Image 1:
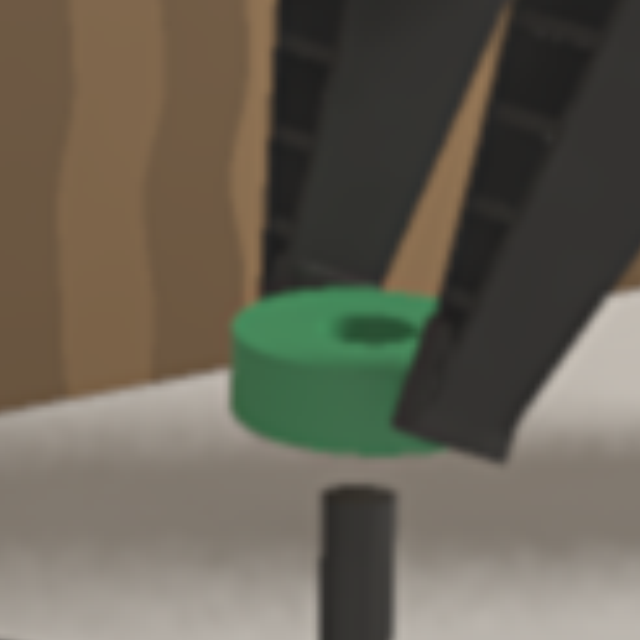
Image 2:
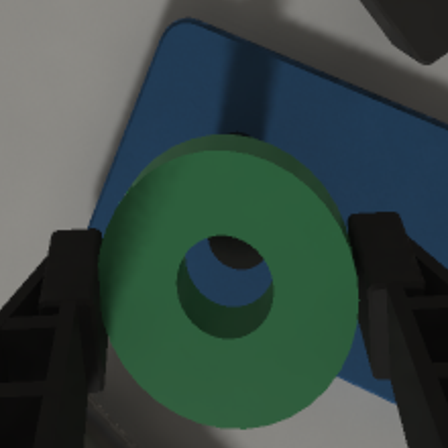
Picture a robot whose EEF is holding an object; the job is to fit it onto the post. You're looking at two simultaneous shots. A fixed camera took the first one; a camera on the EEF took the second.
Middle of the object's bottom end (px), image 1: [364, 413]
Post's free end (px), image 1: [359, 494]
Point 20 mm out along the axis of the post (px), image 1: [362, 338]
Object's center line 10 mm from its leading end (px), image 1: [368, 336]
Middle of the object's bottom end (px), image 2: [230, 258]
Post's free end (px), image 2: [239, 235]
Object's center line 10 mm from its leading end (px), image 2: [225, 284]
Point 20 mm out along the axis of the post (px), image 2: [240, 283]
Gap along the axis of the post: 10.8 mm
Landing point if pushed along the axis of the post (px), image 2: [230, 235]
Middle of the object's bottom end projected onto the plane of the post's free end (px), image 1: [362, 497]

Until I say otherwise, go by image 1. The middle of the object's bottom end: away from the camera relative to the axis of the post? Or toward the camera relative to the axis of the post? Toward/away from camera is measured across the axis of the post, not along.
Toward

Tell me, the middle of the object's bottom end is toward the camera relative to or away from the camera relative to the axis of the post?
Toward

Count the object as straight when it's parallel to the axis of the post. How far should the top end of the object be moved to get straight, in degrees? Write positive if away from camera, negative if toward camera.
+3.3°

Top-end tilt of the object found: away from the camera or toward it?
The top end is tilted 3.3° toward the camera.
